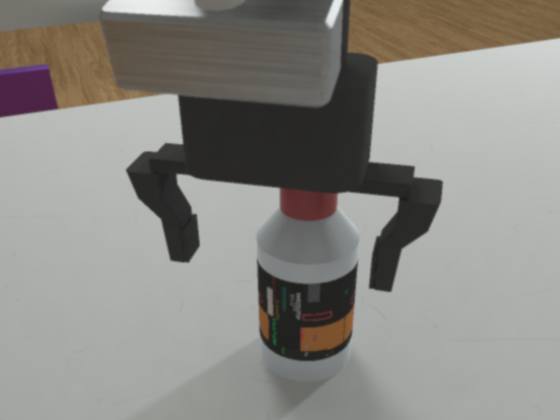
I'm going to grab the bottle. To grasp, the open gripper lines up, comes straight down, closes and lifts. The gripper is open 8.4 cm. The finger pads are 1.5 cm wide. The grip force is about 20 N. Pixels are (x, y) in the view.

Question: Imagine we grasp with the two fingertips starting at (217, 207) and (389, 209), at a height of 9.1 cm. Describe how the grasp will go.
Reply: It's held firmly, and lifts cleanly.
